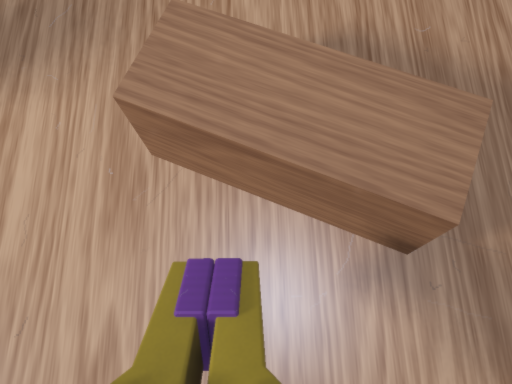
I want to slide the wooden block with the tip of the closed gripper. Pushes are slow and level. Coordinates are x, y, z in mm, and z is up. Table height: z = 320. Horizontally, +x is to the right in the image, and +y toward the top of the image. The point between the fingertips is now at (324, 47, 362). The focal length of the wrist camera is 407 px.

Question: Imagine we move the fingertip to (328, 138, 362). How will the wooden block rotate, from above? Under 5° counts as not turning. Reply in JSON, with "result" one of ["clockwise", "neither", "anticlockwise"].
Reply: {"result": "clockwise"}

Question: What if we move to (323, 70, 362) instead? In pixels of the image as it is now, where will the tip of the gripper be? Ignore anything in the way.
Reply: (217, 208)

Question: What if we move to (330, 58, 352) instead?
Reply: (240, 253)
